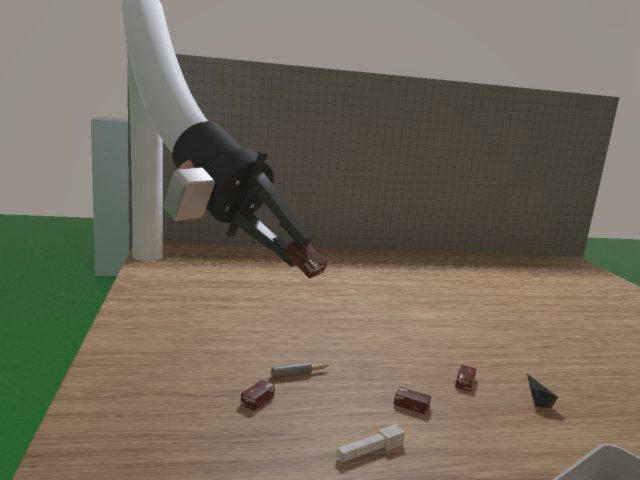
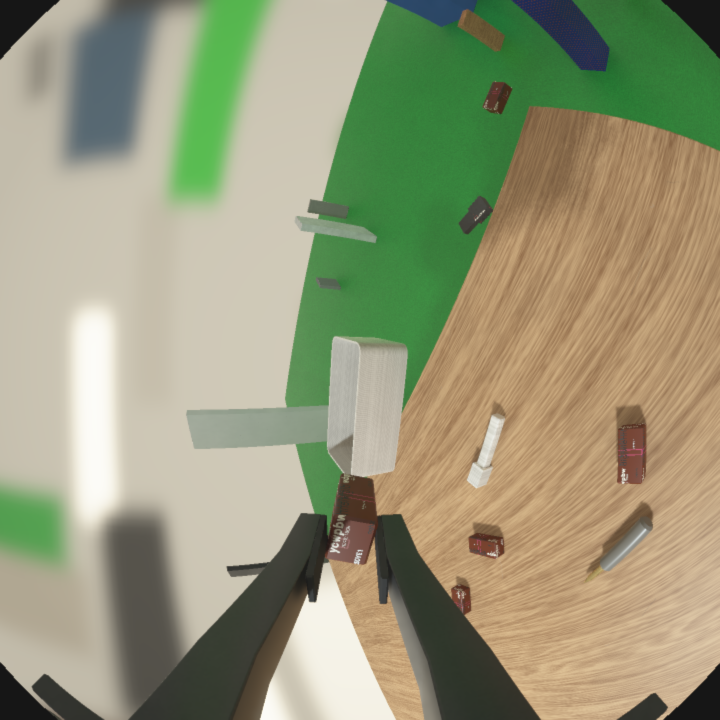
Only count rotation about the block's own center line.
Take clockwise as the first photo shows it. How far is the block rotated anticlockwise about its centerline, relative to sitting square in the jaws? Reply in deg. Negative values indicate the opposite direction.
11.9
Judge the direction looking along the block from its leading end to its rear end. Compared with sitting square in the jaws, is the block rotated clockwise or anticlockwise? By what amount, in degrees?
anticlockwise, 11.9 degrees
